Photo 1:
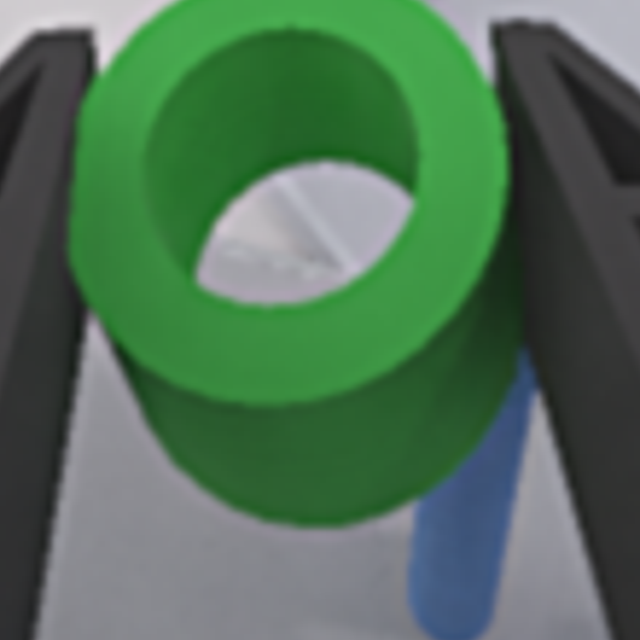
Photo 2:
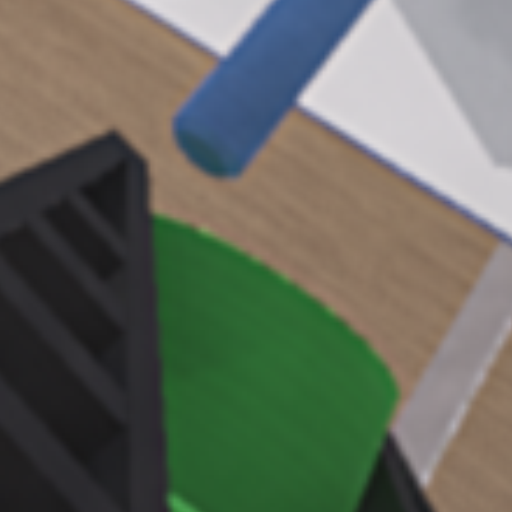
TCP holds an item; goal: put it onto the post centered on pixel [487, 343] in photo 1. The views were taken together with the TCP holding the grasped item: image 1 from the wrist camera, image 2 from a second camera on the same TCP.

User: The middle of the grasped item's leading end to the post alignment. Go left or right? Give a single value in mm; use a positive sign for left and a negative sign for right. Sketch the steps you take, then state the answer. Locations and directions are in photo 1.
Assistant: Leading end at [320, 289], post at [487, 343]
Gap along the axis ≈ 6.1 mm
Pushed straight on, it lands at [319, 330]
Its miss has a component of 169.3 px left
Scale that way ≈ 13.46 px/mm
Offset = 169.3 / 13.46 = 12.6 mm
Final answer: -12.6

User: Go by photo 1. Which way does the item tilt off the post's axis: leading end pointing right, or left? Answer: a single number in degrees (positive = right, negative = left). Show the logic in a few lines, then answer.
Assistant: Leading end at [320, 289]
10 mm back along its center line: [298, 217]
If it were straight, that would be at [321, 217]
The difference has a component of 22.6 px left
At about 14.36 px/mm, that's 22.6 / 14.36 = 1.6 mm
Its tail end leans asin(1.6 / 10) = 9° that way, so its leading end points right
Final answer: 9
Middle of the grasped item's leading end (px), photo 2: [247, 306]
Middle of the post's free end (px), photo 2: [199, 154]
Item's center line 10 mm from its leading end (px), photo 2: [194, 411]
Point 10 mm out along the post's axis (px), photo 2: [133, 237]
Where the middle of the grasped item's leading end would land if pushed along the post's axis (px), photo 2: [284, 253]
